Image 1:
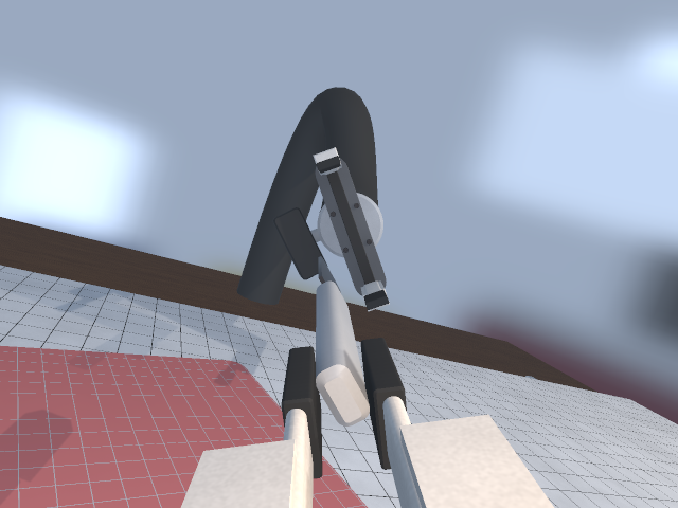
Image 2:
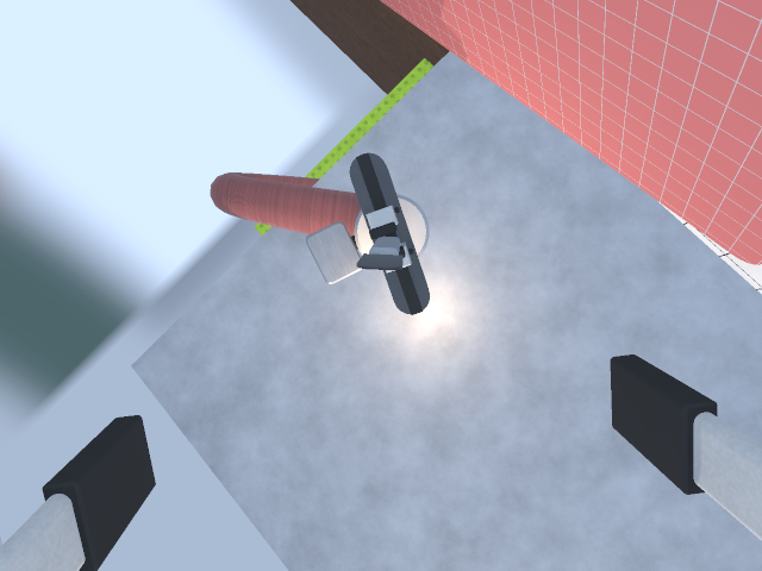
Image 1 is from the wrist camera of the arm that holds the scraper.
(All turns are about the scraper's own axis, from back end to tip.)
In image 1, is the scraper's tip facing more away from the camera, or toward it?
Away
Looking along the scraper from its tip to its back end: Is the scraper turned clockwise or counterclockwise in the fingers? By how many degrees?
Clockwise, 22 degrees
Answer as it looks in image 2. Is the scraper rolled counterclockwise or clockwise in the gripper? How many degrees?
Clockwise, 22 degrees
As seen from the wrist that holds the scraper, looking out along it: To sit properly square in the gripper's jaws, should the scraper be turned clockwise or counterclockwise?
Clockwise
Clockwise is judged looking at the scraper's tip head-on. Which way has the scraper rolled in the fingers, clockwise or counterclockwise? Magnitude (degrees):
Clockwise, 22 degrees
